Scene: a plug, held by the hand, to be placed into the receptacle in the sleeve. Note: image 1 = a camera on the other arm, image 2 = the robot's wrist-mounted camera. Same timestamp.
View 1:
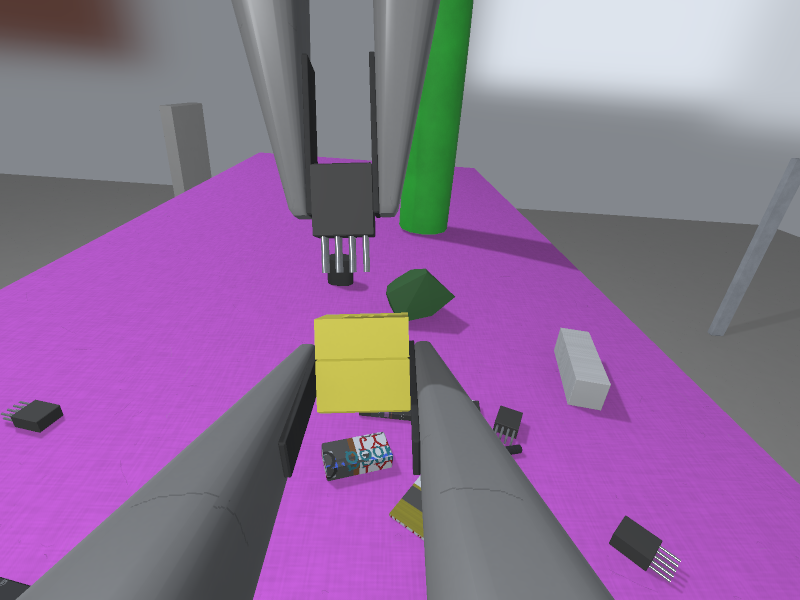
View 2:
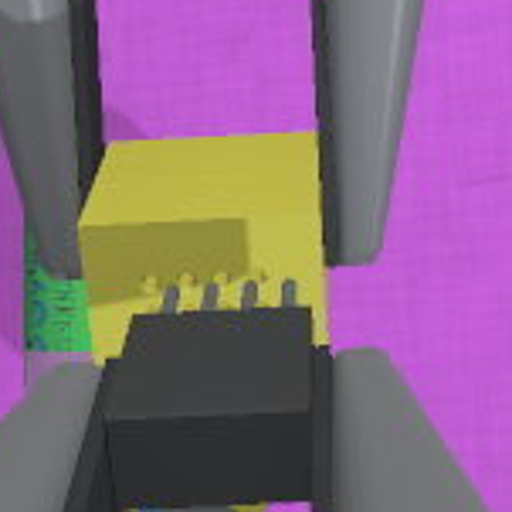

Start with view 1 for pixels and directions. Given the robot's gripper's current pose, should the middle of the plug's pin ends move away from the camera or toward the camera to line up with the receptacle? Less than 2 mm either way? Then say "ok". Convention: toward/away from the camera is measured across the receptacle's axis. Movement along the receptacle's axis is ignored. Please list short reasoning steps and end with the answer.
View 1: tip at [346, 272], receptacle at [364, 315]
View 2: tip at [232, 305], receptacle at [205, 296]
Let g be the gap along the axis, d the offset away from view 1's camera, and s the offset to the right in view 1
s ≈ -4.3 mm
In view 1 it looks 11.3 mm out along the axis: 1.0 g + 0.07 d = 11.3
In view 2 it looks 0.4 mm out along the axis: 0.45 g + 0.84 d + 0.31 s = 0.4
Solving: g = 11.6 mm, d = -4.1 mm
So: away
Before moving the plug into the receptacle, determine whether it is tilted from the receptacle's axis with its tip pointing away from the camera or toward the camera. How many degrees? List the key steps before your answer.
Tip at [346, 272]
20 mm back along its center line: [343, 193]
If it were straight, that would be at [344, 193]
The difference has a component of 0.6 px toward the camera
At about 0.86 px/mm, that's 0.6 / 0.86 = 0.7 mm
Its rear end leans asin(0.7 / 20) = 2° that way, so its tip points away from the camera
So: away, 2°
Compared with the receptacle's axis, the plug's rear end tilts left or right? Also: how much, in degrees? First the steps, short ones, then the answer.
Tip at [346, 272]
20 mm back along its center line: [343, 193]
If it were straight, that would be at [344, 193]
The difference has a component of 0.2 px left
At about 3.96 px/mm, that's 0.2 / 3.96 = 0.1 mm
Its rear end leans asin(0.1 / 20) = 0° that way
So: 0°
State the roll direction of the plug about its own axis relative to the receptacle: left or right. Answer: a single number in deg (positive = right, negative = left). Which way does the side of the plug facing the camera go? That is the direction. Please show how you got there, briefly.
Across its tip, its midline runs from [324, 272] to [368, 271]
Matched to the receptacle, that would run from [324, 272] to [368, 271]
So it's rolled about 0°
So: 0
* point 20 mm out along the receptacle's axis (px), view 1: [362, 241]
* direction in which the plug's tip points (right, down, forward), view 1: [0.02, 1.00, 0.08]
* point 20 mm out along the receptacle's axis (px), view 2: [187, 401]
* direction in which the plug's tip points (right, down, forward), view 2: [-0.01, -0.34, 0.94]
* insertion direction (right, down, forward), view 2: [-0.01, -0.37, 0.93]
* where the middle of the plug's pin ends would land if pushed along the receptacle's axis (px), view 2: [239, 251]
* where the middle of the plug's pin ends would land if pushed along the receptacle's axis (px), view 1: [347, 317]
